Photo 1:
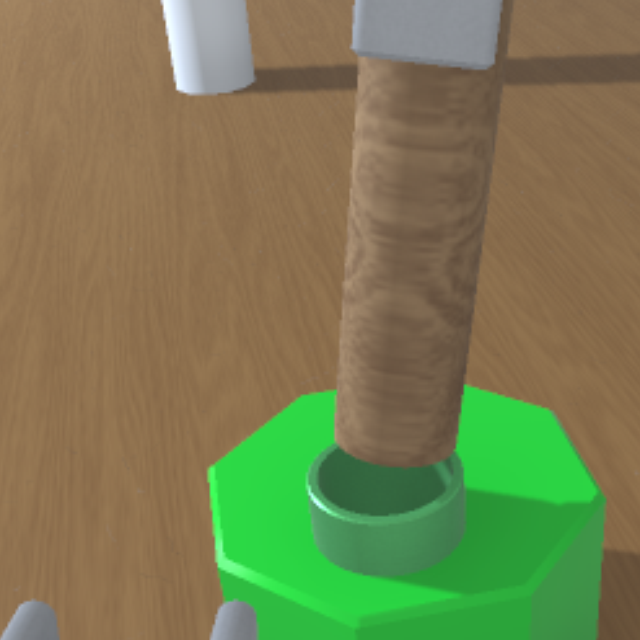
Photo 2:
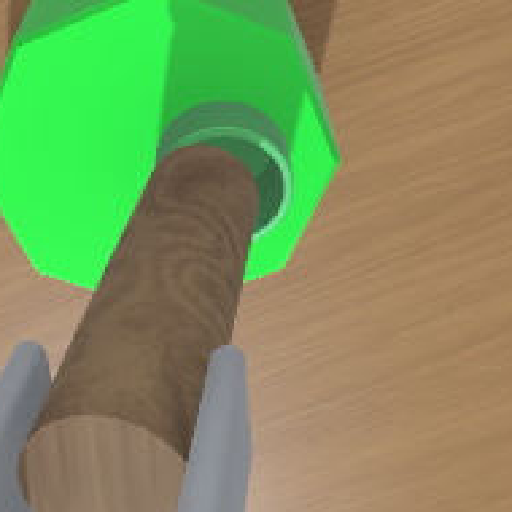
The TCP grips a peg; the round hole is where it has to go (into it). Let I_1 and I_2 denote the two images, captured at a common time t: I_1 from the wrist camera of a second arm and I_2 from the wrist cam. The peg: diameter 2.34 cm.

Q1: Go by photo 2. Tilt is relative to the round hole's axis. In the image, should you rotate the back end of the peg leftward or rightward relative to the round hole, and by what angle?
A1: Rightward, 8°

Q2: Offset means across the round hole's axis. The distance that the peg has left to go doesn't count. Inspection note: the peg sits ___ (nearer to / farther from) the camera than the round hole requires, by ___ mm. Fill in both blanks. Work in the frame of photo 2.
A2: Nearer to, 1.6 mm

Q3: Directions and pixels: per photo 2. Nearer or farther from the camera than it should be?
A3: nearer

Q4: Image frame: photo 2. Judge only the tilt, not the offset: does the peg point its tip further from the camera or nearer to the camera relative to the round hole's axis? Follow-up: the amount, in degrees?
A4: further, 7 degrees

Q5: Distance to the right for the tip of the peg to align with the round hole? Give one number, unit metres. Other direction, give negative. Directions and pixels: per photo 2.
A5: 0.0046
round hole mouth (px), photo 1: (384, 472)
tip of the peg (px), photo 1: (395, 436)
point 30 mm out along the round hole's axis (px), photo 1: (373, 335)
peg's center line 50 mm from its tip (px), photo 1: (421, 176)
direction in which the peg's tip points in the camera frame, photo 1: [-0.09, 0.89, 0.46]
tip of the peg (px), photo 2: (202, 197)
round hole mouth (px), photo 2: (224, 190)
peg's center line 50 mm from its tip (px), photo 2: (159, 324)
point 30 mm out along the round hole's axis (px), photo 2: (229, 273)
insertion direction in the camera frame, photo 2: [-0.14, -0.51, 0.85]
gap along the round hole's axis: 0.0051 m
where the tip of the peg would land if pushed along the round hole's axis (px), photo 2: (202, 184)
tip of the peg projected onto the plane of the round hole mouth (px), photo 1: (396, 458)
